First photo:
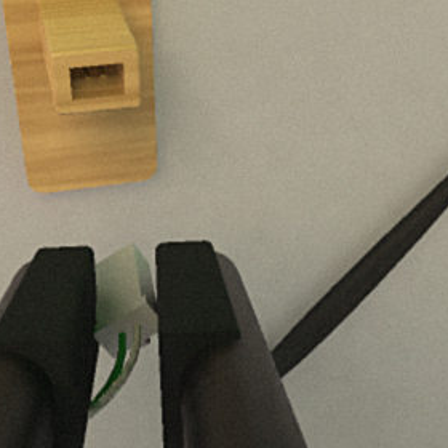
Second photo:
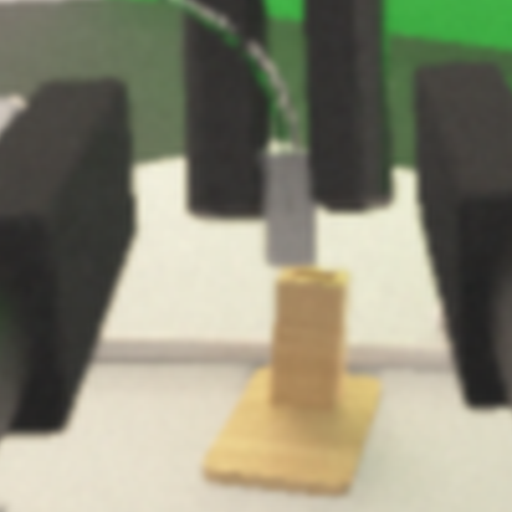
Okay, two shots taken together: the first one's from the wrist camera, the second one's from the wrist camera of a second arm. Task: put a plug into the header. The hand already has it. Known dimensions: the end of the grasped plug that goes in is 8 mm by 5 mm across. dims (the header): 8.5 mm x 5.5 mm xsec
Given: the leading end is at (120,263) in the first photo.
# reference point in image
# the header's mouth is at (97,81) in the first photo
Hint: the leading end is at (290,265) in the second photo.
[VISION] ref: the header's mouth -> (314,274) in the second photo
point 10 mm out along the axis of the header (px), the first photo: (107,110)
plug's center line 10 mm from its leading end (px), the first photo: (124,295)
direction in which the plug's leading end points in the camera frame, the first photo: [-0.14, -0.50, 0.86]
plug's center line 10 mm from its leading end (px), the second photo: (289,207)
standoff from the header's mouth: 10.1 mm
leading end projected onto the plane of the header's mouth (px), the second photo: (287,321)
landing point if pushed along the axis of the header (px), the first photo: (111,230)
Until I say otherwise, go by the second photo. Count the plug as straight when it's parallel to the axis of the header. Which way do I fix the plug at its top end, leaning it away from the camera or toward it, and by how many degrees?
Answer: Toward the camera, 7°
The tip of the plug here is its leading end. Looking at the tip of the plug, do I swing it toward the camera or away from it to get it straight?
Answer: Away
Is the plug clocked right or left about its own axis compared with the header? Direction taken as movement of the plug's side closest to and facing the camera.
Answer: right
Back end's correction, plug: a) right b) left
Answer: a
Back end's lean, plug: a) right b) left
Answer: b
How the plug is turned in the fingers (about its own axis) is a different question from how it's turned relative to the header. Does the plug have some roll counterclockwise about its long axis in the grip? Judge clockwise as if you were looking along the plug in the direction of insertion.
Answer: yes
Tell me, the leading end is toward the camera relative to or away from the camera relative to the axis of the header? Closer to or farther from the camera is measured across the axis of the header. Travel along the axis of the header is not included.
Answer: toward
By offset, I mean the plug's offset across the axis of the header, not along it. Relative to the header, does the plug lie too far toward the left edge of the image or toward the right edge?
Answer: It lies too far toward the left edge.
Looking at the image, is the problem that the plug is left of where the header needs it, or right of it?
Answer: It's left of it.
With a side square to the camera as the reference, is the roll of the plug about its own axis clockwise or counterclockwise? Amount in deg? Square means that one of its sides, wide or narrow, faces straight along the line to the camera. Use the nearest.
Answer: Can't tell exactly from this view: somewhere between 21° clockwise and 30° counterclockwise. I'd look again from closer, or from another side.
